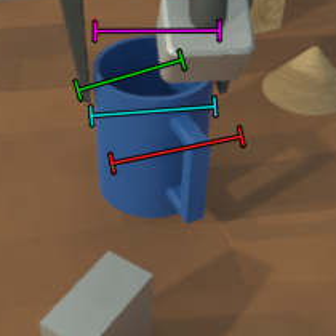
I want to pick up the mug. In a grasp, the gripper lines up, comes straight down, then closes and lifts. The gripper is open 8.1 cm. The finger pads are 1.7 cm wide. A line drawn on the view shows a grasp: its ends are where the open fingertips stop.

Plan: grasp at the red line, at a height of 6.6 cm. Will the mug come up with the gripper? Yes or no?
Yes
